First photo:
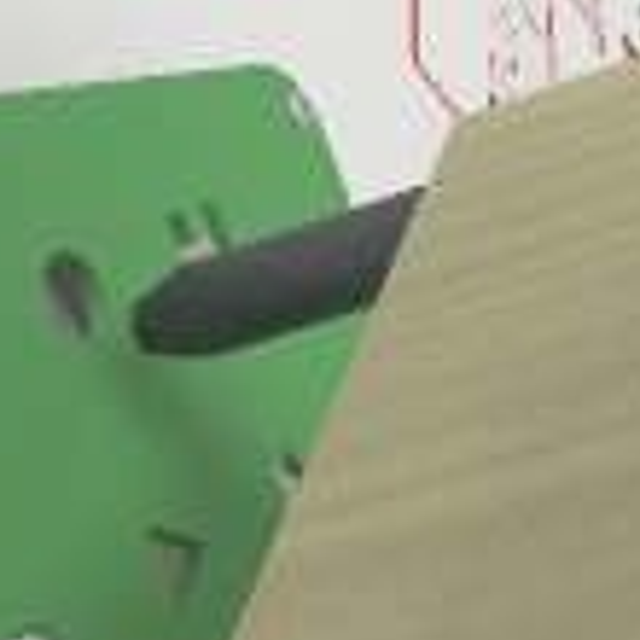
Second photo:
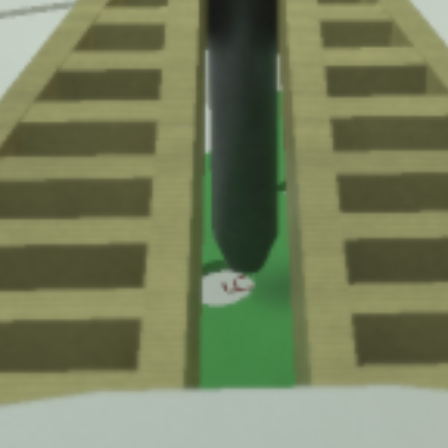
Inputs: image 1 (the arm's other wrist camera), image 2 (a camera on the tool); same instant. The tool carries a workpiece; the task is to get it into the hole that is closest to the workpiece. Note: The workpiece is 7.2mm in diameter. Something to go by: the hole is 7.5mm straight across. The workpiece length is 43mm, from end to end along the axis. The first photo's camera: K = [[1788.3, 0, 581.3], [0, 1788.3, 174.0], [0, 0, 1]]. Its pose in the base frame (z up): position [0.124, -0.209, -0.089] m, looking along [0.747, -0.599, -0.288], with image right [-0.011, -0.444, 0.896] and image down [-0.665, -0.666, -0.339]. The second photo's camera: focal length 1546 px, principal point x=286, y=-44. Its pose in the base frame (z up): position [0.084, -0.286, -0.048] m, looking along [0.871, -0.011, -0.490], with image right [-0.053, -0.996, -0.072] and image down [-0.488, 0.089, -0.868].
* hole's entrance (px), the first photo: x=77, y=299
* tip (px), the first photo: x=145, y=328
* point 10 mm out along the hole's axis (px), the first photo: x=190, y=255
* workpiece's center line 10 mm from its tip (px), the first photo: x=266, y=288
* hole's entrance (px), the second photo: x=221, y=282
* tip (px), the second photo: x=246, y=262
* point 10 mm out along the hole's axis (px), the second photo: x=212, y=210
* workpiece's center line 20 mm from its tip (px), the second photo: x=243, y=107
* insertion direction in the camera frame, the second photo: [0.07, 0.87, 0.49]
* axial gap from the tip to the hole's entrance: 4 mm
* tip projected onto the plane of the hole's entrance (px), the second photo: x=249, y=292
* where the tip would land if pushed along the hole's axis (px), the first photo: x=97, y=346
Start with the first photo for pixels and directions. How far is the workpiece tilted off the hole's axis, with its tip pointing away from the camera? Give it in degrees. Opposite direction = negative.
-4
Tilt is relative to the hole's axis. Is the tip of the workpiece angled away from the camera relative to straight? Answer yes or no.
no
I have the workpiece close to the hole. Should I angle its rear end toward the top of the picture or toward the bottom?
Top
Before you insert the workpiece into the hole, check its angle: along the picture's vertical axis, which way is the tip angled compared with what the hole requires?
Up
